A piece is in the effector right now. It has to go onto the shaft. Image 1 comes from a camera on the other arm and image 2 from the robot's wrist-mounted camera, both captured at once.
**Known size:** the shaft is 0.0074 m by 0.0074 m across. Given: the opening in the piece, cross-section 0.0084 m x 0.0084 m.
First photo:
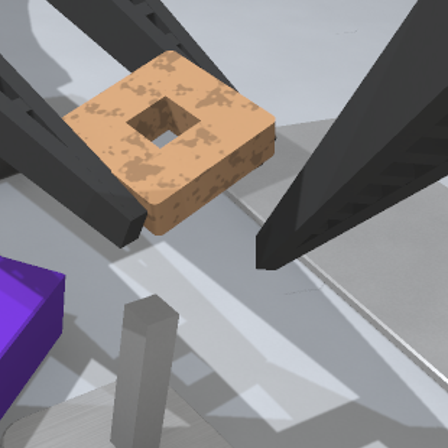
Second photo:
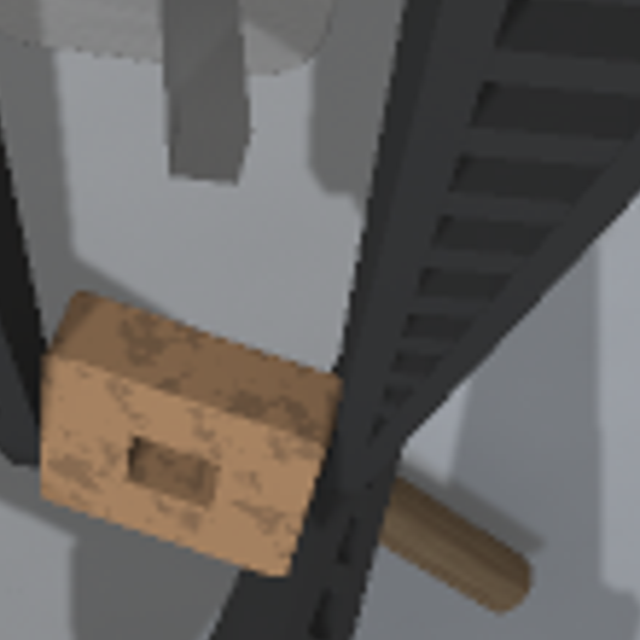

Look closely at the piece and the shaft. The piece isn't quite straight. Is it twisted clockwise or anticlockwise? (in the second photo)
anticlockwise

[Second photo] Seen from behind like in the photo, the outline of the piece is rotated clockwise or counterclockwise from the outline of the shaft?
counterclockwise

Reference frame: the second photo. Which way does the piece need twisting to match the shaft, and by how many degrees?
Clockwise, 4°

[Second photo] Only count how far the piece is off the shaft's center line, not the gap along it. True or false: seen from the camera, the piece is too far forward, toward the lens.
False

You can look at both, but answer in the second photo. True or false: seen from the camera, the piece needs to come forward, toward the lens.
True

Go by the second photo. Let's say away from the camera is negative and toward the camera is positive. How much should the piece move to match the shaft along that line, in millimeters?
+1.0 mm

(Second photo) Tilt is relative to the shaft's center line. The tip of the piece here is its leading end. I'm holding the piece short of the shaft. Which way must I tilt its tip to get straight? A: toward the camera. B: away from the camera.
B

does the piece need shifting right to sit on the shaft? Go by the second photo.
yes

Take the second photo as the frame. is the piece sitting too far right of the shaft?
no

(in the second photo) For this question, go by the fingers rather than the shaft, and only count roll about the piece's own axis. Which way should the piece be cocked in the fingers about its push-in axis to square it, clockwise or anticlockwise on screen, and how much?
anticlockwise, 5°

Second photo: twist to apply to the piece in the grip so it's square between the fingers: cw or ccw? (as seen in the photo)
ccw

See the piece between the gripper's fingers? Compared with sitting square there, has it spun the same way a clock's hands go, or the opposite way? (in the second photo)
It has spun the same way as a clock's hands, by 5°.

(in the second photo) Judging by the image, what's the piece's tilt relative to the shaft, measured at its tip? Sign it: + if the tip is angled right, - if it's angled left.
21°

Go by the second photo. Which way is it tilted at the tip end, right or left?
right
